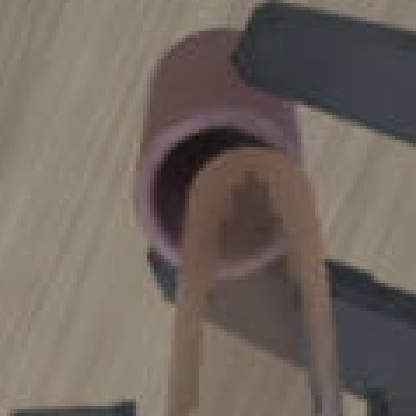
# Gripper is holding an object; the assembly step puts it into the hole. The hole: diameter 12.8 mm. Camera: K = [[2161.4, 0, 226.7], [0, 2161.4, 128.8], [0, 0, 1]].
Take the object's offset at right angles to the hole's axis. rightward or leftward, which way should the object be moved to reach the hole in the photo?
leftward
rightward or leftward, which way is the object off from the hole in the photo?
rightward
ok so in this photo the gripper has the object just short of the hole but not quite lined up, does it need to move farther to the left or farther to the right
farther to the left
